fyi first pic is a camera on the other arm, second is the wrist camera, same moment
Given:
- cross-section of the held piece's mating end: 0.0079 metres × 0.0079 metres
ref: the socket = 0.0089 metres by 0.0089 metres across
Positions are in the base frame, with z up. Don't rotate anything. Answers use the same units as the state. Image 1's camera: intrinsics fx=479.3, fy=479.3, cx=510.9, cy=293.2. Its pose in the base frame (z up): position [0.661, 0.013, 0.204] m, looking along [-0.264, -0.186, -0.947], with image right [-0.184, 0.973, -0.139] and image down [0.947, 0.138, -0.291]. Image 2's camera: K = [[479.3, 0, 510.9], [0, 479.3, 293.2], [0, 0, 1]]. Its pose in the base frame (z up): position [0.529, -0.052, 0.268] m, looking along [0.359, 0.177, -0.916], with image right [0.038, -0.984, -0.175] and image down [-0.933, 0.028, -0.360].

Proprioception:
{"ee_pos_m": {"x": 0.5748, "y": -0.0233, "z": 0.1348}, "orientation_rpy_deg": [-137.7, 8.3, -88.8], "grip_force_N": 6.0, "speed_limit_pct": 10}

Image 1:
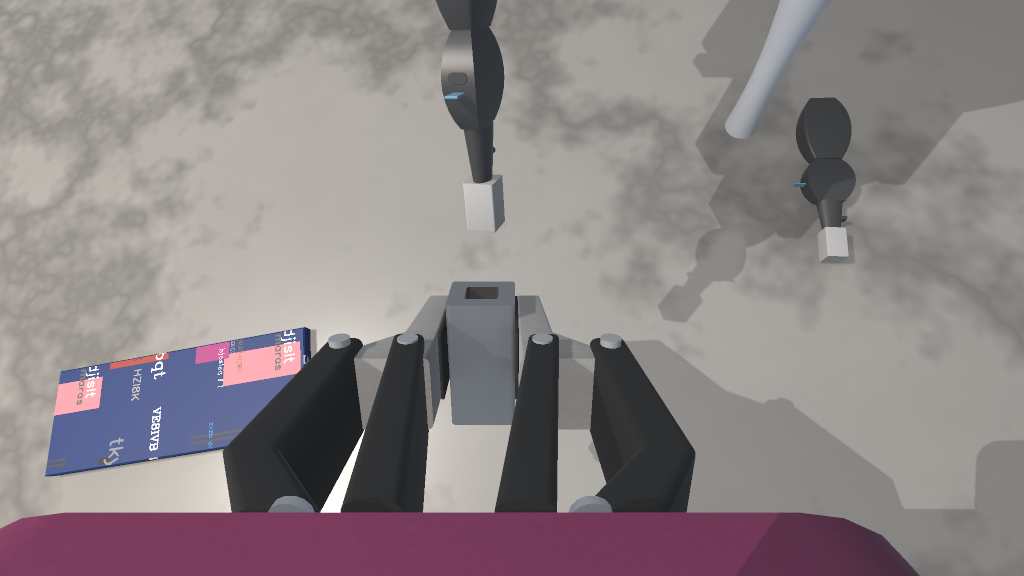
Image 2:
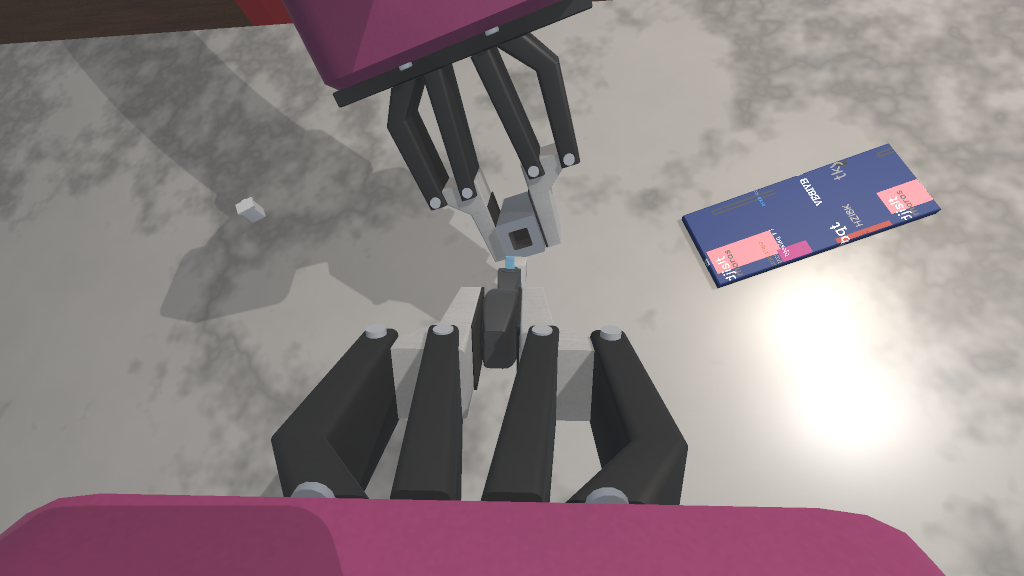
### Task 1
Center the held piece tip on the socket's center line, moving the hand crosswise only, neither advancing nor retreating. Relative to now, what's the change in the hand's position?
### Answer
{"x": 0.0026, "y": -0.0005, "z": 0.0033}

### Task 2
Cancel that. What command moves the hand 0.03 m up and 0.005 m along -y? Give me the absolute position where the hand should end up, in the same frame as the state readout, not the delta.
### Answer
{"x": 0.5748, "y": -0.0283, "z": 0.1648}
